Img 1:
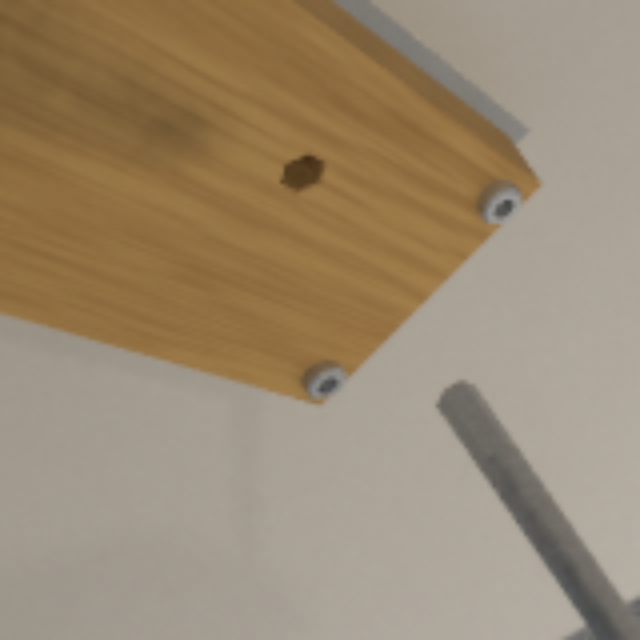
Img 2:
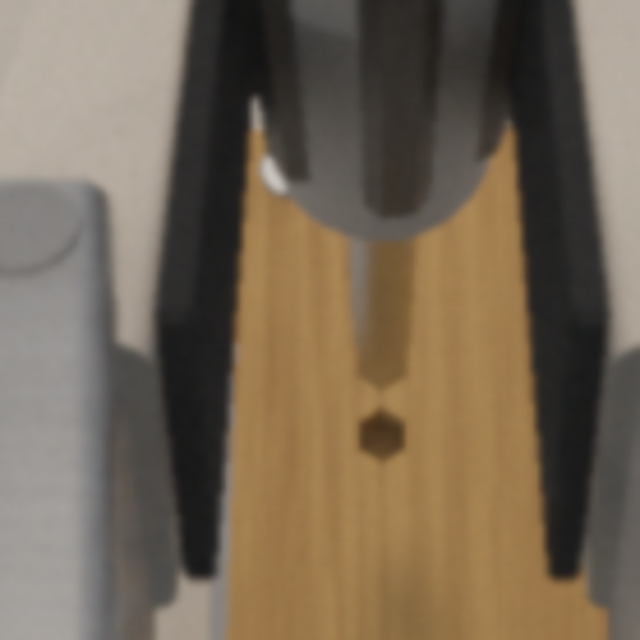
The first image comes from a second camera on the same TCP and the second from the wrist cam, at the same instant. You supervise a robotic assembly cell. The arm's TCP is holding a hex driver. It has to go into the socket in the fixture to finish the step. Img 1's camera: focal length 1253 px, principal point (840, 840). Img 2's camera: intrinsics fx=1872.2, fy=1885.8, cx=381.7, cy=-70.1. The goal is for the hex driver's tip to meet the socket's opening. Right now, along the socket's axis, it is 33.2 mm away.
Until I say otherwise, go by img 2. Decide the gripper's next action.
It's lined up and straight, so slide it straight in.
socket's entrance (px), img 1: (303, 174)
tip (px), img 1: (454, 393)
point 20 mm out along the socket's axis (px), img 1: (394, 306)
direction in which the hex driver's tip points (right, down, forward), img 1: [-0.57, -0.82, 0.04]
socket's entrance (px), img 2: (382, 435)
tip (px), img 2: (381, 363)
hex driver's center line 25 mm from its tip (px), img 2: (381, 290)
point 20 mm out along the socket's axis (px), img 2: (381, 394)
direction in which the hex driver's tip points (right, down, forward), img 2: [0.00, 0.45, 0.89]
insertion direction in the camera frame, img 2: [0.00, 0.45, 0.89]
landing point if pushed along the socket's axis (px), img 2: (382, 436)
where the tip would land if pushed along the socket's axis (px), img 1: (302, 174)
